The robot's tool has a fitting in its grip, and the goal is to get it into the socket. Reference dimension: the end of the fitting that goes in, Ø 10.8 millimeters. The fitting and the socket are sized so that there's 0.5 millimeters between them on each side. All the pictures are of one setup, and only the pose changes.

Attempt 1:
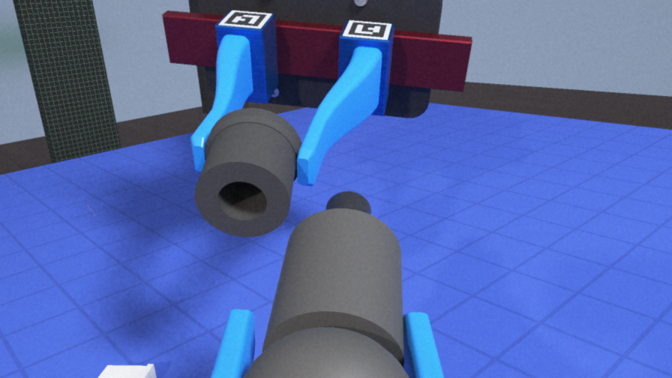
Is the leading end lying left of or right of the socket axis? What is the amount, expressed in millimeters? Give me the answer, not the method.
25.4 mm right
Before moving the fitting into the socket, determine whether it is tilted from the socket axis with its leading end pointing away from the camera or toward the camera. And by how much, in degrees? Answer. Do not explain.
2.0° away

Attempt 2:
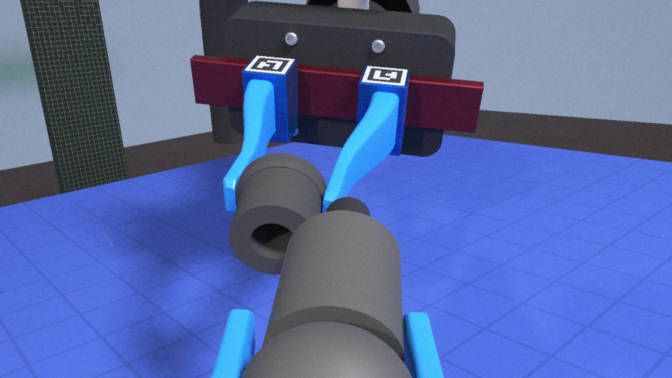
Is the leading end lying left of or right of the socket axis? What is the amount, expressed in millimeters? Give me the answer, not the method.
17.7 mm right
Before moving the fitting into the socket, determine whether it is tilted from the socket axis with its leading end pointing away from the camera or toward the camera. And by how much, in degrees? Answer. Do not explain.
2.4° away

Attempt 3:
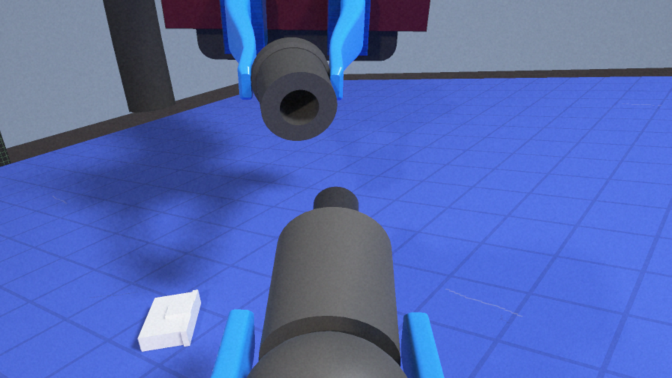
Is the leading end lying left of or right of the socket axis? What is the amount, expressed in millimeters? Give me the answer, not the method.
2.1 mm right
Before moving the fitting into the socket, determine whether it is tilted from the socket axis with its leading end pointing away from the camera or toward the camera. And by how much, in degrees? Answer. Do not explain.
2.8° away

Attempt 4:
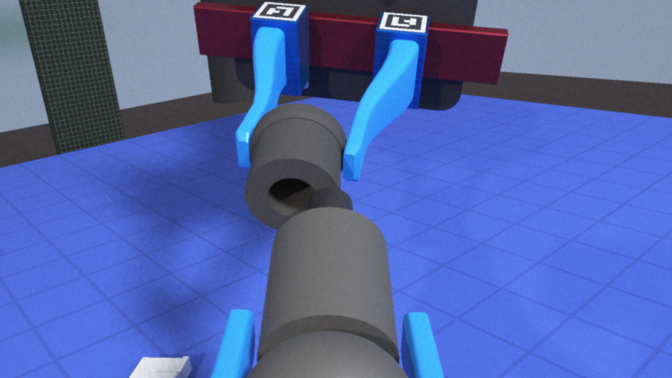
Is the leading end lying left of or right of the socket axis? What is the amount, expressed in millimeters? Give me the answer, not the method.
9.2 mm right
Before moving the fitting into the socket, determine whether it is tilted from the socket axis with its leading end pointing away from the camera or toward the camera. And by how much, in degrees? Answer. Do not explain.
2.0° away

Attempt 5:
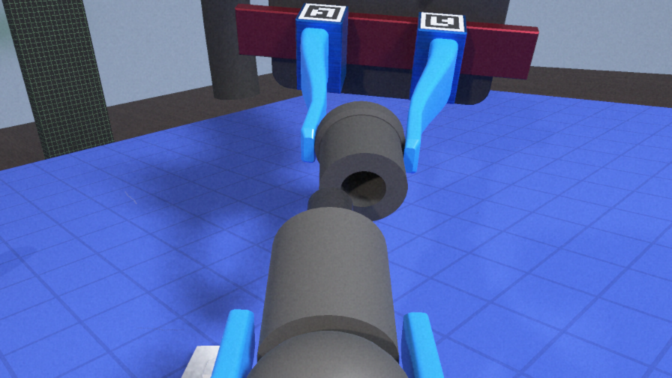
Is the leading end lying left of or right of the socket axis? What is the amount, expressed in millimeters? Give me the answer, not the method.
8.3 mm left
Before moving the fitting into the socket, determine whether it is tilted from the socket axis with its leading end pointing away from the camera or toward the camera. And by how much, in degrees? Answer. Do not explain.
2.5° away

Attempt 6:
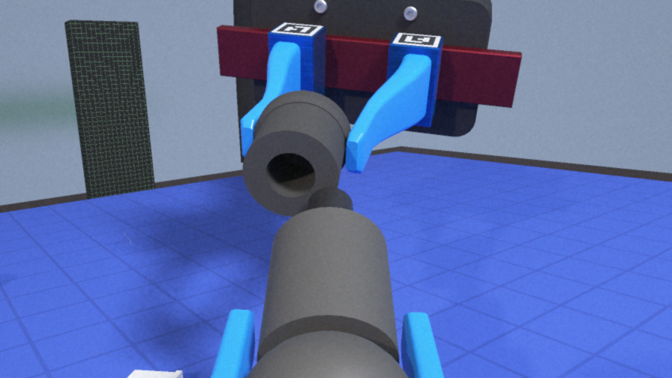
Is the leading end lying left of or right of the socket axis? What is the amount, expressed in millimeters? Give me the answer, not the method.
10.8 mm right
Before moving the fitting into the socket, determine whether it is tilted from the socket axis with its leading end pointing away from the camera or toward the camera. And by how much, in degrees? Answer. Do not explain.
5.3° toward

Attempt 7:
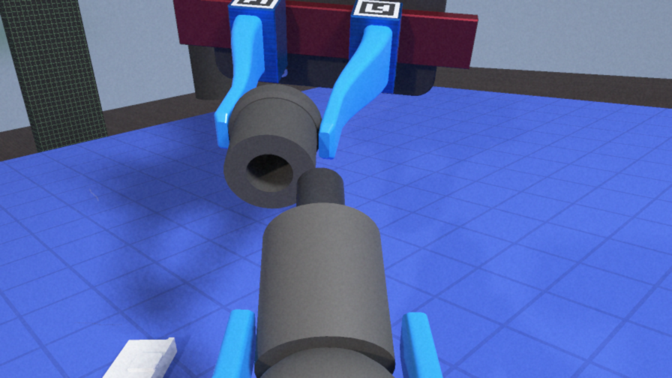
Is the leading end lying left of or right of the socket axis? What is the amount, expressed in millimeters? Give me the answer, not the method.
12.2 mm right
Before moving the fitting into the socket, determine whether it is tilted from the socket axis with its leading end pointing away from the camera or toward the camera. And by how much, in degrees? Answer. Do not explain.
9.0° toward

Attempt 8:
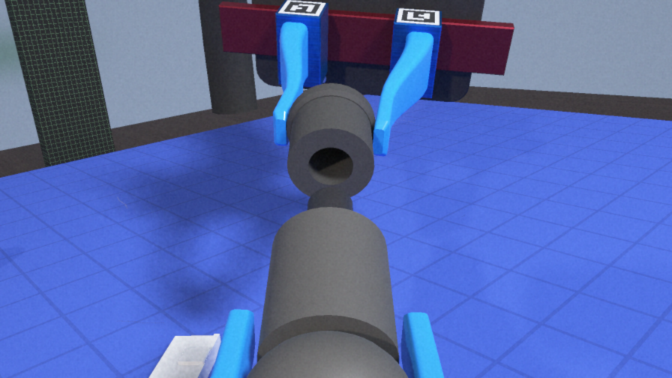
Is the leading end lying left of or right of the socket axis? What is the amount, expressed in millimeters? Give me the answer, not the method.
0.0 mm
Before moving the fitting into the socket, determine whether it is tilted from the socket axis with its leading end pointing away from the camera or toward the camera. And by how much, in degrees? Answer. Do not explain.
0.0°
